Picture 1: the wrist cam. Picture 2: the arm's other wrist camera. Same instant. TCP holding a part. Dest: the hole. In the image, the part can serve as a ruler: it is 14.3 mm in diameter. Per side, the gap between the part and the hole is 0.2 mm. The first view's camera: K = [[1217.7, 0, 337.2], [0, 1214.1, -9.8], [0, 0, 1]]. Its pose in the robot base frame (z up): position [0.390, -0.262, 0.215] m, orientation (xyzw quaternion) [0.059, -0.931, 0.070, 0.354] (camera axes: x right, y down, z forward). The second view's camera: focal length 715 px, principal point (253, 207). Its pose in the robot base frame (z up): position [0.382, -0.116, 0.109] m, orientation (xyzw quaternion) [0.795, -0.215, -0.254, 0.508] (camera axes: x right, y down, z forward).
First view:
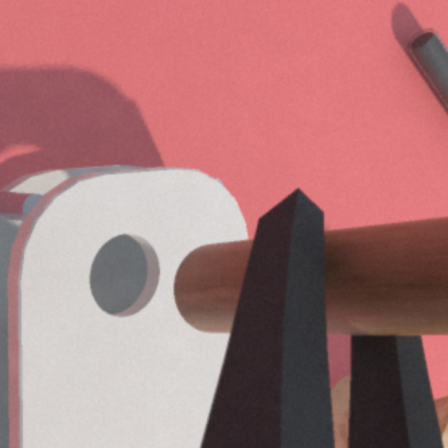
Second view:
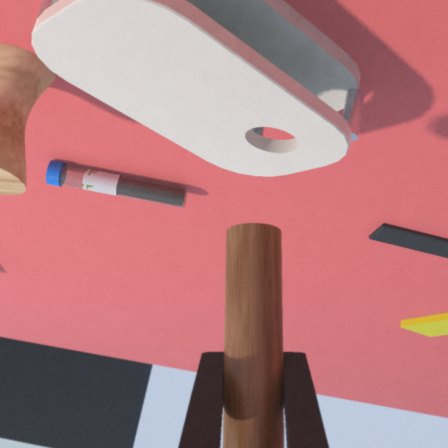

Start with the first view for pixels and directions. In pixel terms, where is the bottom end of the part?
(212, 288)

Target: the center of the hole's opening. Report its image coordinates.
(125, 275)

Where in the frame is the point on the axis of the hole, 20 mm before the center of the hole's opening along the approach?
(189, 285)

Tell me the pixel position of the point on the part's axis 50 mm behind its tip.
(391, 278)

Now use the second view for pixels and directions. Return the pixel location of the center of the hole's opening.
(271, 140)

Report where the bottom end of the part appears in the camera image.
(253, 232)

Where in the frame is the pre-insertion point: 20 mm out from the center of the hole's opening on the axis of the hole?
(258, 208)

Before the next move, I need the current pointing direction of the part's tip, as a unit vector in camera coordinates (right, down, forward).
[0.00, -0.93, 0.36]

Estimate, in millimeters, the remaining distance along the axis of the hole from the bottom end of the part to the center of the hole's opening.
26.8 mm

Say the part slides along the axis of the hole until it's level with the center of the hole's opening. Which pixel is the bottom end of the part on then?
(272, 140)

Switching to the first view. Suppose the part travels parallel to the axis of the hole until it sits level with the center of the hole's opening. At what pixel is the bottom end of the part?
(125, 274)

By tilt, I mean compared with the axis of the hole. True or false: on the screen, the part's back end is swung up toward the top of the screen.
True

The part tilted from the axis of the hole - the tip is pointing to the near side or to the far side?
Far side

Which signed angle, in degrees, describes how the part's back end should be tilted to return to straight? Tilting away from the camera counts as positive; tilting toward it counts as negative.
+9°

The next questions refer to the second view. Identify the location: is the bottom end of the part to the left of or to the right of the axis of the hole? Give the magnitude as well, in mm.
Right, 0.1 mm
